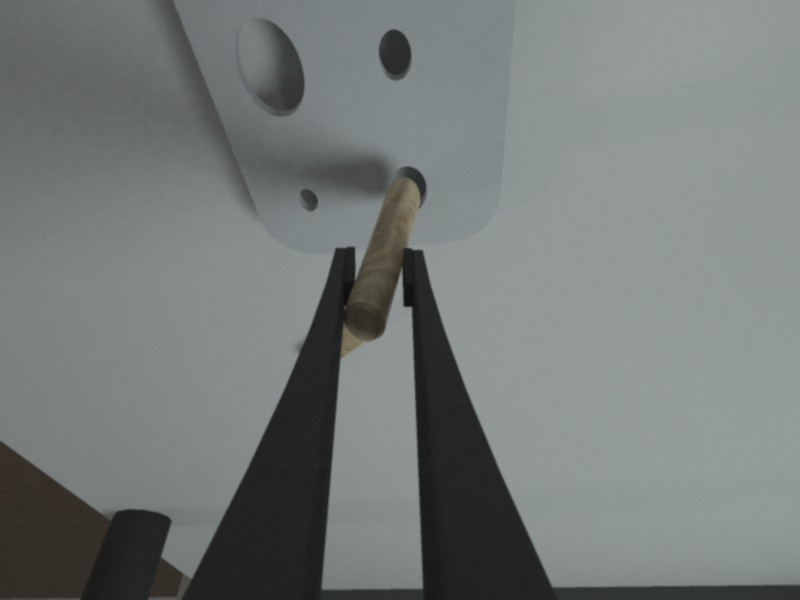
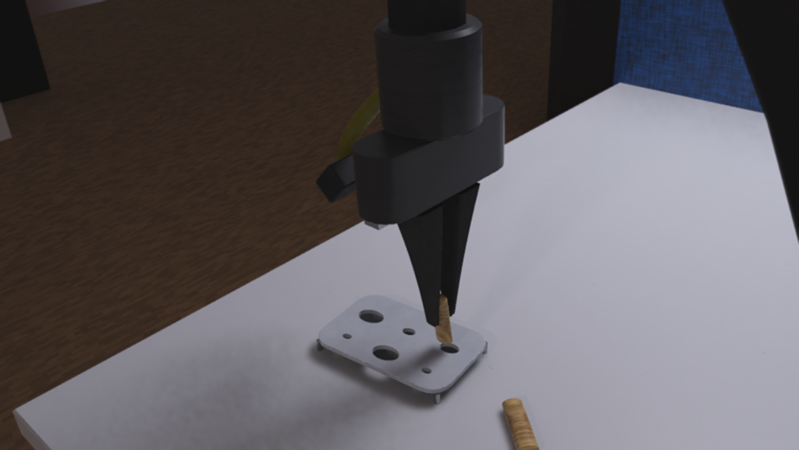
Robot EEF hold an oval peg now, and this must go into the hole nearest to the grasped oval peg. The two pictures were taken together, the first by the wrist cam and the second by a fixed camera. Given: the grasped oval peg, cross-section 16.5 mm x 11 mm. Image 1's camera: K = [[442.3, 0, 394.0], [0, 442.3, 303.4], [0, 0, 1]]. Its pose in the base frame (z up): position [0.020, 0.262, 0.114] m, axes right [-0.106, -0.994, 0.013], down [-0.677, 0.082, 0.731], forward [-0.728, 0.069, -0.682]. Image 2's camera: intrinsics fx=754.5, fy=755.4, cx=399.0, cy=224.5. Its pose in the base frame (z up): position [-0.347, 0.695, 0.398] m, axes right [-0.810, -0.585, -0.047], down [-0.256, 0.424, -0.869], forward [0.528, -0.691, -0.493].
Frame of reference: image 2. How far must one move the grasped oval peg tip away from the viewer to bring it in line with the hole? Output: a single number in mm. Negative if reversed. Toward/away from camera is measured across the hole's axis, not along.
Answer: -1.0

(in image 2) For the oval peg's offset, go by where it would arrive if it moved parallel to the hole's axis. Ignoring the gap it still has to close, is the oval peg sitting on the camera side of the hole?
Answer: No

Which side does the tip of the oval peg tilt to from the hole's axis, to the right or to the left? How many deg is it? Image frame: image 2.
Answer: 5° right

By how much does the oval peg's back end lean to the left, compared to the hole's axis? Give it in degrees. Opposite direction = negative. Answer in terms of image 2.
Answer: 5

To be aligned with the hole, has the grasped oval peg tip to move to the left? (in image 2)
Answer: no

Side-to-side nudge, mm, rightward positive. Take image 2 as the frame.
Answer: 4.0 mm

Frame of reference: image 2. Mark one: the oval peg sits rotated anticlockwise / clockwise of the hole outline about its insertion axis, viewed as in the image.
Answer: clockwise

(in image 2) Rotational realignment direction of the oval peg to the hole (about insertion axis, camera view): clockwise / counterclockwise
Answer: counterclockwise

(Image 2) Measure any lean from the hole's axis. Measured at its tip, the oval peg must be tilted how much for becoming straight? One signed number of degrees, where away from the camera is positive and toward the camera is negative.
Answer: -13°

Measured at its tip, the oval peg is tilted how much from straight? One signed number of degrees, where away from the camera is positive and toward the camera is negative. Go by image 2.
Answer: +13°

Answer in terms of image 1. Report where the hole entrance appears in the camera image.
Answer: (408, 190)

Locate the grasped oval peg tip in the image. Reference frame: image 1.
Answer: (403, 196)

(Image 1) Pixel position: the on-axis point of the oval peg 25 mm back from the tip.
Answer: (387, 249)

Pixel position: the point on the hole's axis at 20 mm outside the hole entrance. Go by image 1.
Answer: (410, 225)

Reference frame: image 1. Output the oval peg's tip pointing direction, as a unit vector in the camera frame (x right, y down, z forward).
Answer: [0.21, -0.77, 0.61]

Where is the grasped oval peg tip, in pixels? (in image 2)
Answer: (444, 338)

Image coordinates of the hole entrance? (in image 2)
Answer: (449, 348)

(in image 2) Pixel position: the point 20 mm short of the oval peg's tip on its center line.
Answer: (442, 323)

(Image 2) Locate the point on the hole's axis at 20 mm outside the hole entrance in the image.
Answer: (449, 329)

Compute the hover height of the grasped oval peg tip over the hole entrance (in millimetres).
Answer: 9.2

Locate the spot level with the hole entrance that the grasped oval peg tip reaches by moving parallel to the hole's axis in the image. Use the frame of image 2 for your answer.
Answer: (444, 347)

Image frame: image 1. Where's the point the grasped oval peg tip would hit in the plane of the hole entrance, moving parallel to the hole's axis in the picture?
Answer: (403, 181)
